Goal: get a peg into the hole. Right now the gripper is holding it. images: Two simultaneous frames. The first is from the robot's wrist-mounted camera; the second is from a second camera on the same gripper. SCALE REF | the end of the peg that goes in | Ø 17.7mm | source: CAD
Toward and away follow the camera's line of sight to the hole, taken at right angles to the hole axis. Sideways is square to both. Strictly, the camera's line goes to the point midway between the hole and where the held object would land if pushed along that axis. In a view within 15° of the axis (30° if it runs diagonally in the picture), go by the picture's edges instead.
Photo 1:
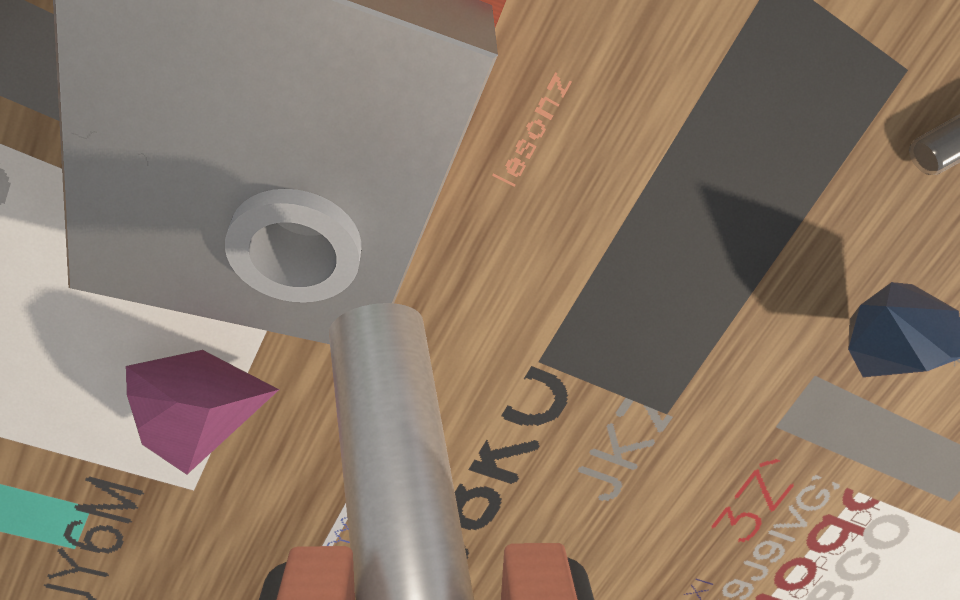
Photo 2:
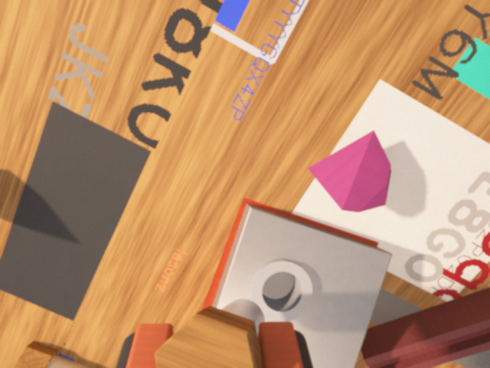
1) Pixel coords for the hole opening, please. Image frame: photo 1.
(293, 256)

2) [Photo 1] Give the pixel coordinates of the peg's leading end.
(376, 328)

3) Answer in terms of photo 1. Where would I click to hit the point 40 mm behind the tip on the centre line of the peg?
(407, 546)

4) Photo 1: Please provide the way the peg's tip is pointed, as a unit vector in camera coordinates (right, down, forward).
[-0.20, -0.84, 0.50]

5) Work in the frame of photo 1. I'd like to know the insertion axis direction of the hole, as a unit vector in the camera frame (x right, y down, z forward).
[-0.03, -0.71, 0.71]

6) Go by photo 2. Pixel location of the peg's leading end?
(242, 322)

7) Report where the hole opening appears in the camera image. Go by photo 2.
(282, 291)

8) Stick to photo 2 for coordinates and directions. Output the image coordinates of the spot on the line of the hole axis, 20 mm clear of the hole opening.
(290, 307)

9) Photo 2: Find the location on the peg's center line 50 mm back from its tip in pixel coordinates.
(222, 350)

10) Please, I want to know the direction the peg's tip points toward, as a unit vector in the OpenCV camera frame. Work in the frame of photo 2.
[0.10, 0.20, 0.97]

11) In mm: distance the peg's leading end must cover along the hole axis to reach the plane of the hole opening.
25 mm

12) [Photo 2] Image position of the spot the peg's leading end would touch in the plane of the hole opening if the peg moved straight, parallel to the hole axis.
(238, 301)

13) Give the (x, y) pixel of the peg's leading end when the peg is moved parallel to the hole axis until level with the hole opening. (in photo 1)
(385, 243)

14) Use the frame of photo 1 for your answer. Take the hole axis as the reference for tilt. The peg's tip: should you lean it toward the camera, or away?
away

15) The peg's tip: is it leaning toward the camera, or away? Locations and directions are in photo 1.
toward

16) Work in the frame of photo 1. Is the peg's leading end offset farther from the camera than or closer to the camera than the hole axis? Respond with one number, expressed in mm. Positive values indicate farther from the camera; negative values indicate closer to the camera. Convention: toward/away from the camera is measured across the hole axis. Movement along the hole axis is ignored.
-8

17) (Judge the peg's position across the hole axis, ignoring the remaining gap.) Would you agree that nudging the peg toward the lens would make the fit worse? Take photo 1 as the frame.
Yes

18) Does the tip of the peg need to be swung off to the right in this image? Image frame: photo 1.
Yes.
